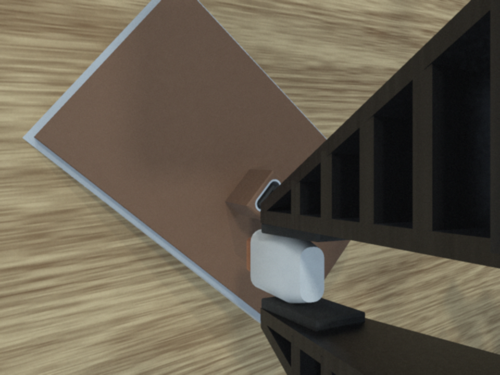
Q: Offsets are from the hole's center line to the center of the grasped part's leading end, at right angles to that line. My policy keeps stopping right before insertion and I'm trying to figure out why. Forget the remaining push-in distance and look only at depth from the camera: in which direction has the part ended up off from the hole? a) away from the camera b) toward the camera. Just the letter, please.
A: b
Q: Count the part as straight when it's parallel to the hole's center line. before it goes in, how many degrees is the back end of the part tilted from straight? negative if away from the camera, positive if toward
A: +3.4°
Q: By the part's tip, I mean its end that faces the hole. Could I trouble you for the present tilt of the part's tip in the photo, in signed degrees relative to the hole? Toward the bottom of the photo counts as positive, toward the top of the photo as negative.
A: +2.2°
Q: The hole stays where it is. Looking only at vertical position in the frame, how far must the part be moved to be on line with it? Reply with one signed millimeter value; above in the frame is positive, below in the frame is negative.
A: +15.6 mm
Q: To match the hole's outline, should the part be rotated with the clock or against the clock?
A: with
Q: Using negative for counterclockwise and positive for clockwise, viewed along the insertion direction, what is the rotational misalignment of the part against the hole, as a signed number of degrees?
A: -39.2°
